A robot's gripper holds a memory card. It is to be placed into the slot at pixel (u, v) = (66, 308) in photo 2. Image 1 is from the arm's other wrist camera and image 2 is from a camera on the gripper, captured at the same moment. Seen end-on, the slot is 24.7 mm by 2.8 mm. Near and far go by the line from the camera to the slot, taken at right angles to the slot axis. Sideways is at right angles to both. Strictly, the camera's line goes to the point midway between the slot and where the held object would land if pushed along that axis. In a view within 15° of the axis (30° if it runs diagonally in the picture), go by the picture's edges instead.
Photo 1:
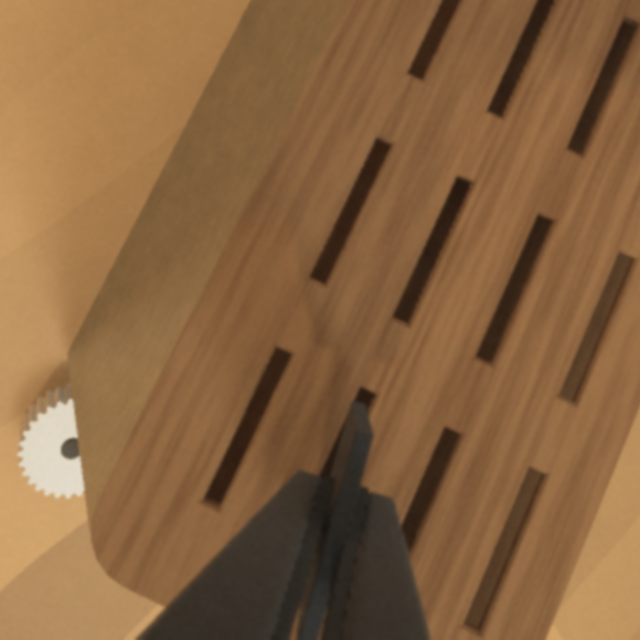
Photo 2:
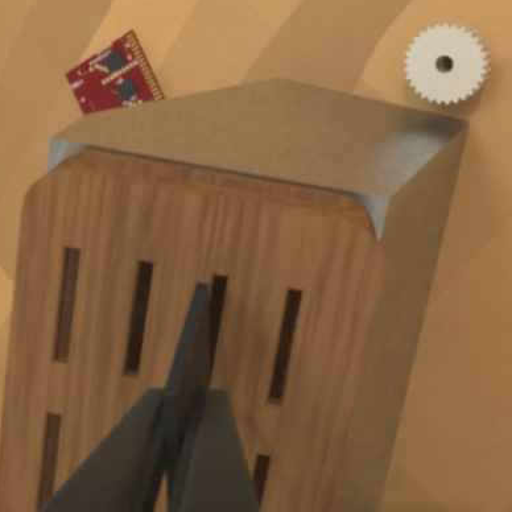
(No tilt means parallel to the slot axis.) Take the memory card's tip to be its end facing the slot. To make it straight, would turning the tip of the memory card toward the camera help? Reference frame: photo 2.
No

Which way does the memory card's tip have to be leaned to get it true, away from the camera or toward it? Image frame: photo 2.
Away

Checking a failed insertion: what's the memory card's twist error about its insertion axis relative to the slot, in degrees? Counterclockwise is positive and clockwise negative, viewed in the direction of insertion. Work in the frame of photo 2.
9°

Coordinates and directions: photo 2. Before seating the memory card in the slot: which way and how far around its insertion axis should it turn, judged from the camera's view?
clockwise 9°

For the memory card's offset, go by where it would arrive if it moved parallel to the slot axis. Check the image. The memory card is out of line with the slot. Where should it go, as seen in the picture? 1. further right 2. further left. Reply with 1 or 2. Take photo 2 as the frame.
2

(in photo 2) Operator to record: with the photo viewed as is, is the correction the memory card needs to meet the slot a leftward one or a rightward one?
Leftward
